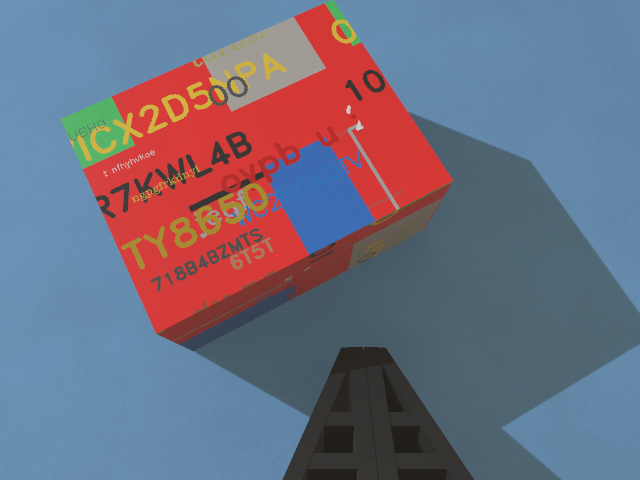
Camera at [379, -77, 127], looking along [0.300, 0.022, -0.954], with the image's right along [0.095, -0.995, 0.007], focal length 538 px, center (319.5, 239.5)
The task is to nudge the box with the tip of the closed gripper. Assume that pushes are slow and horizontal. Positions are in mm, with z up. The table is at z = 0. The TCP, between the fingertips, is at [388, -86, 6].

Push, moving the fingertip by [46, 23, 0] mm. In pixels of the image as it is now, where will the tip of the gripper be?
[280, 173]

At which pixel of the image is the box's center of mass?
[261, 180]

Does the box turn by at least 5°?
Yes
